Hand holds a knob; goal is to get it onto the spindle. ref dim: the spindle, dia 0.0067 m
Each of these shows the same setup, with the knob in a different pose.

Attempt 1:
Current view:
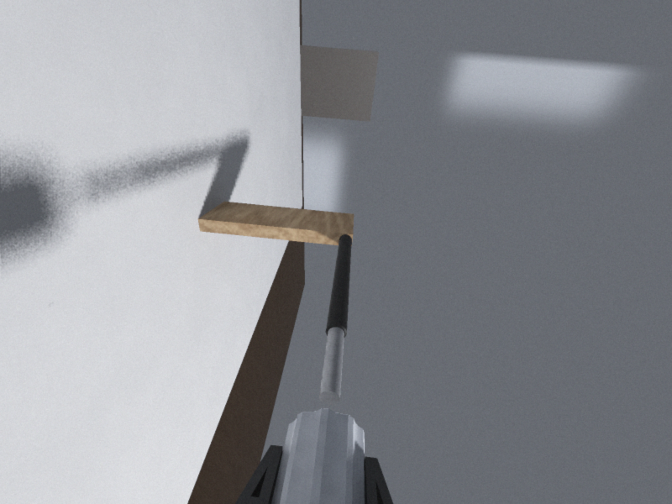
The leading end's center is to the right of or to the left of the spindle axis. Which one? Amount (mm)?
0.0 mm
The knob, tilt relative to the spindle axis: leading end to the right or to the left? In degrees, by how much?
0°
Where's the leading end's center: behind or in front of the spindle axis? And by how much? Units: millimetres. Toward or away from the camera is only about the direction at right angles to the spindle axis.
0.1 mm behind
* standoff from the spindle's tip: 10.1 mm

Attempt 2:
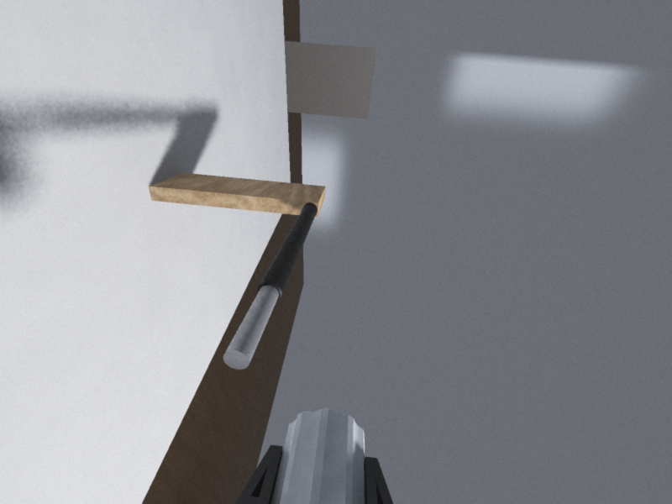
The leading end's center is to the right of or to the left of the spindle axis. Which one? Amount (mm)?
28.0 mm right
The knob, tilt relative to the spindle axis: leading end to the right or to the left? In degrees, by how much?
0°
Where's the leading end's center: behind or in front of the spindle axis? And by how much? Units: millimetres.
18.8 mm behind
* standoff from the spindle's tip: 1.5 mm

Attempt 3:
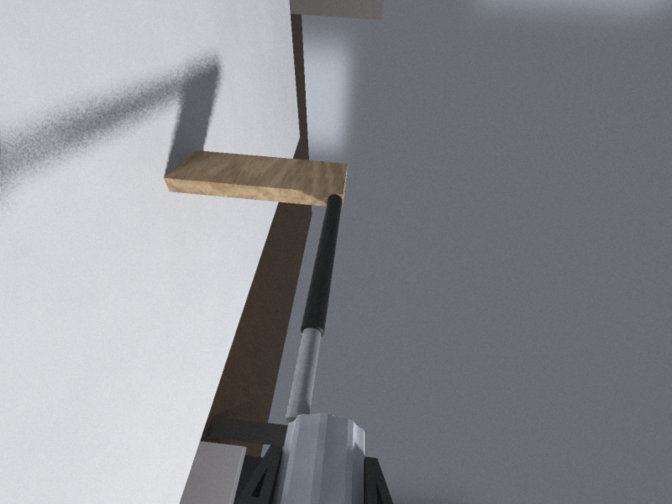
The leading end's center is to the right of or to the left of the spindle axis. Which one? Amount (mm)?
8.6 mm right
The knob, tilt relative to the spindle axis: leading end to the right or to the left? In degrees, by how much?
0°
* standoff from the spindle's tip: 1.3 mm

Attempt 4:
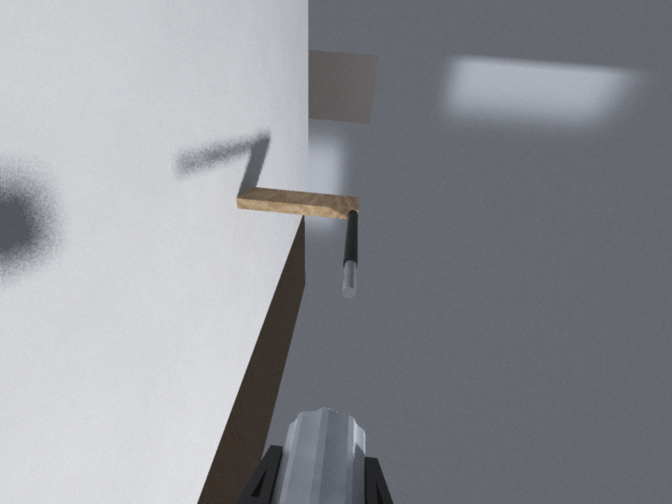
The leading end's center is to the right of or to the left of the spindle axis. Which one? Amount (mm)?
4.2 mm left
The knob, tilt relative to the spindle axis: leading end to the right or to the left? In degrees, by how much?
1° right
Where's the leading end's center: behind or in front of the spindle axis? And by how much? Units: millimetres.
0.5 mm behind
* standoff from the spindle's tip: 67.9 mm

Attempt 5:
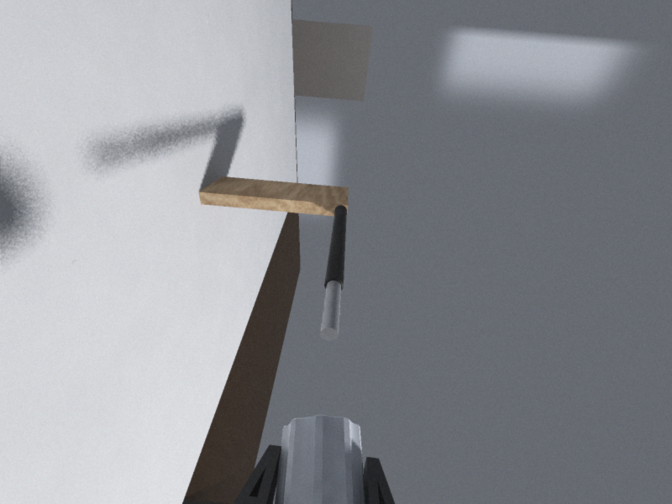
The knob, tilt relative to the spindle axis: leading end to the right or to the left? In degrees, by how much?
5° left
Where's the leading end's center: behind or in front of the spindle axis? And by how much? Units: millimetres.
5.0 mm behind
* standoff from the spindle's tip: 29.8 mm

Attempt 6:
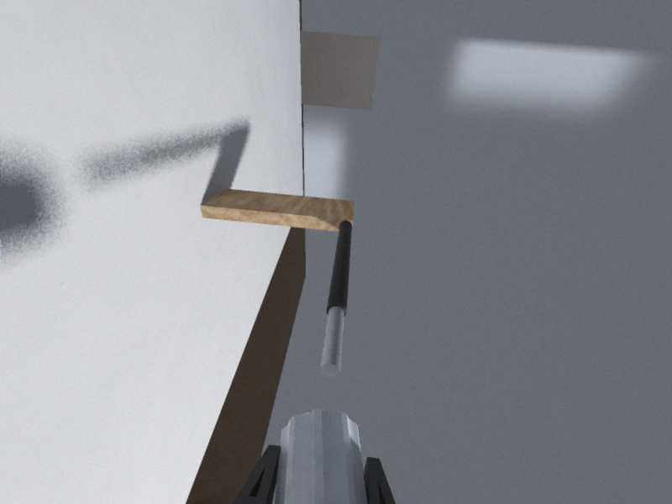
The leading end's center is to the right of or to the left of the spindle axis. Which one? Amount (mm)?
1.0 mm left
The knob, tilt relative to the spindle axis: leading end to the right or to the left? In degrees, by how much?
9° left
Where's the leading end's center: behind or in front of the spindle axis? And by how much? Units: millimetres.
3.2 mm behind
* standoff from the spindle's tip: 17.5 mm

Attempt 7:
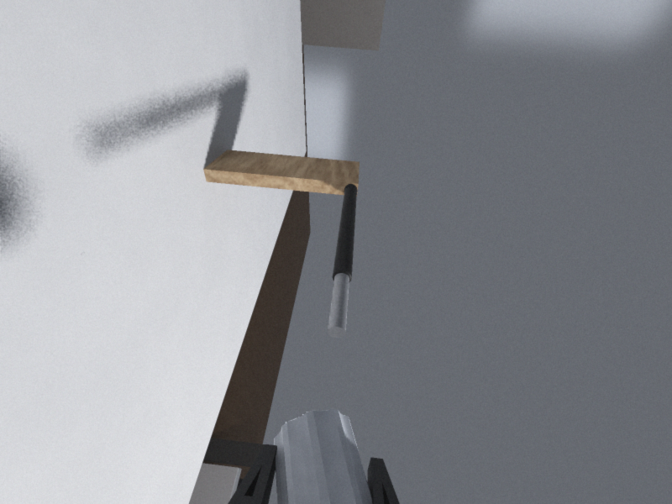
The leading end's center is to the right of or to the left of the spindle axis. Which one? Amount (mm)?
3.9 mm left
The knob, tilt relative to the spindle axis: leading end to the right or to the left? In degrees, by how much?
19° left
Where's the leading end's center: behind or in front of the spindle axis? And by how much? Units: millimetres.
2.8 mm behind
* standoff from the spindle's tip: 31.3 mm

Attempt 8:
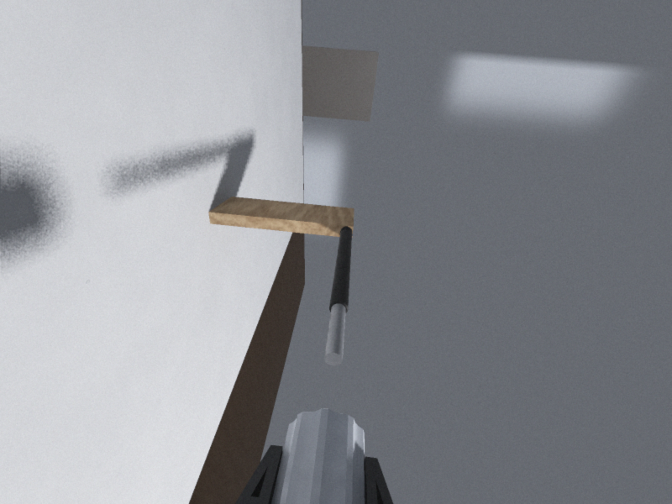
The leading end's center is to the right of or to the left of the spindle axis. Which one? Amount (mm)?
0.0 mm
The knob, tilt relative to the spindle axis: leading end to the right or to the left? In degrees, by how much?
0°
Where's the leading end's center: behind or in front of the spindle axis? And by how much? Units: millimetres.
0.0 mm
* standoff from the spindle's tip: 25.5 mm
